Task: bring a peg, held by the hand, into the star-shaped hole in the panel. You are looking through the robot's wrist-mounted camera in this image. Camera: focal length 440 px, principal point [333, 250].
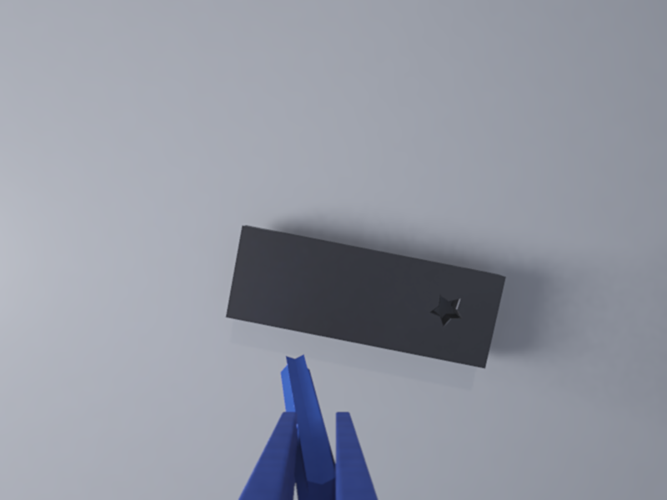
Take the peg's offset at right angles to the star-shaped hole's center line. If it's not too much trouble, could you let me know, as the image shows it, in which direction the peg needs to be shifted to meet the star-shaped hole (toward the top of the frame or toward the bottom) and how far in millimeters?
Toward the top of the frame, 10 mm
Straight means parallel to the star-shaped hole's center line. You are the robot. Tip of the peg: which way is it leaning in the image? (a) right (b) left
b
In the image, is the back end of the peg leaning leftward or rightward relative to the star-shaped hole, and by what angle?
Rightward, 12°
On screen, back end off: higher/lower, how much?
Lower, 8°
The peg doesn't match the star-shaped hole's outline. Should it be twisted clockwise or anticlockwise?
clockwise
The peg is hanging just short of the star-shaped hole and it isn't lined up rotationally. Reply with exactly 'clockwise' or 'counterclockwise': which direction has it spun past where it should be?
counterclockwise
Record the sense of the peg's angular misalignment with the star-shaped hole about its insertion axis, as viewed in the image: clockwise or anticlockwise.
anticlockwise
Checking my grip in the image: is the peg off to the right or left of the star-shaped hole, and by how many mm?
Left, 44 mm
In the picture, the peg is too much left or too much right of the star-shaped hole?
Too much left
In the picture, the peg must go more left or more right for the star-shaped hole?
More right
